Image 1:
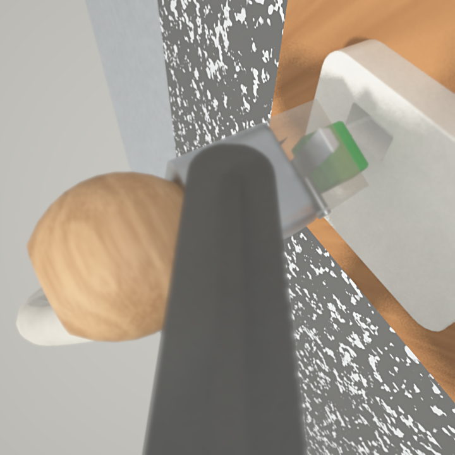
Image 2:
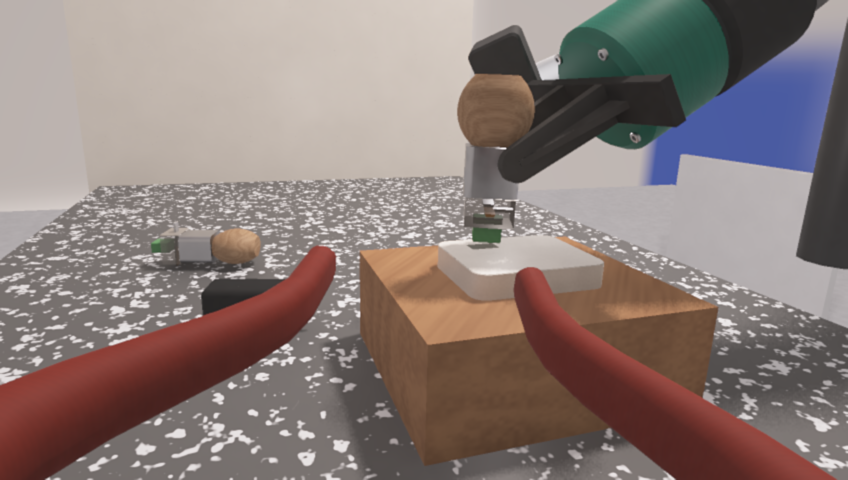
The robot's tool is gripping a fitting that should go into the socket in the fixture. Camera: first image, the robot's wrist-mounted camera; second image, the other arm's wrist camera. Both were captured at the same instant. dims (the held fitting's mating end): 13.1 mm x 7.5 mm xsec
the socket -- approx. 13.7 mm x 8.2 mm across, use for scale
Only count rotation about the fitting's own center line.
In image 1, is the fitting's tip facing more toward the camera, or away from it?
away
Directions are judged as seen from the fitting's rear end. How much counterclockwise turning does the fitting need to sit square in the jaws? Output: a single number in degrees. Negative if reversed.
22.1
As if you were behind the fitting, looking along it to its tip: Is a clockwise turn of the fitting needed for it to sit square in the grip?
no
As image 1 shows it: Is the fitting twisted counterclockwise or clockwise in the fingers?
clockwise
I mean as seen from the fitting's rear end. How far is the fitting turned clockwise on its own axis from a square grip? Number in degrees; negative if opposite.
22.1
